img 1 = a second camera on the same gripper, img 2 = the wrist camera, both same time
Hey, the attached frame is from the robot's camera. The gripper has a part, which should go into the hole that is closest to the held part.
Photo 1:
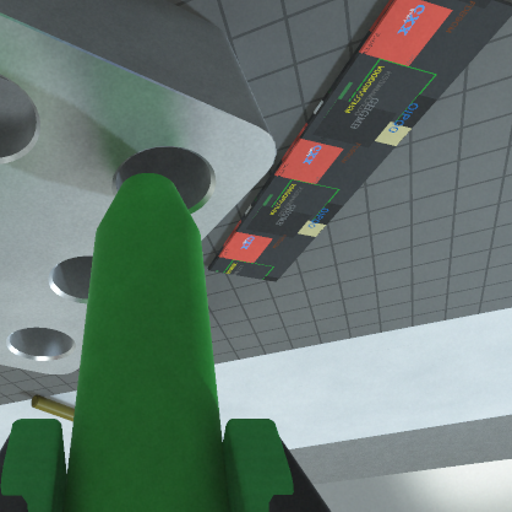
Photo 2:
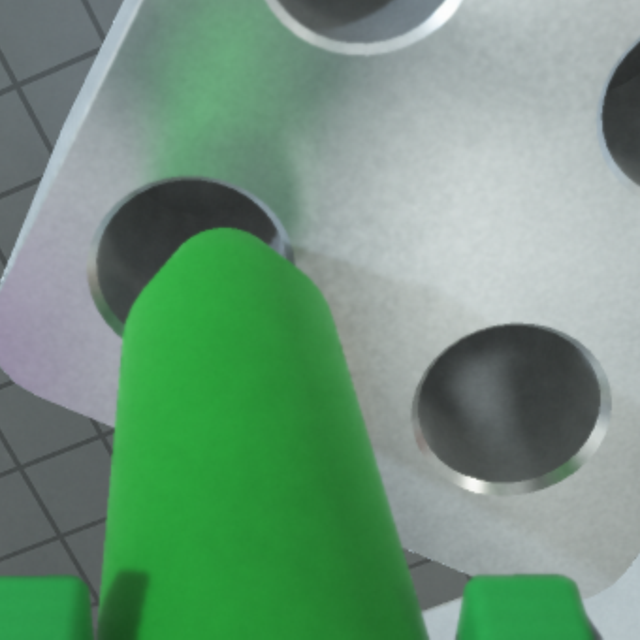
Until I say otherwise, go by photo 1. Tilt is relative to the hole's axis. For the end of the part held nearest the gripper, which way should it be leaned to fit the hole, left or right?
right
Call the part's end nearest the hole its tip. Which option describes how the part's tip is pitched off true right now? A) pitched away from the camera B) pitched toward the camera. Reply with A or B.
B
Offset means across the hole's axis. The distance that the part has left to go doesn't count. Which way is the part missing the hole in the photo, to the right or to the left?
It's missing it to the left.
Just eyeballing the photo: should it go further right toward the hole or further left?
It should go further right.
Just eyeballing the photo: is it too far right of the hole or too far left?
It's too far left.
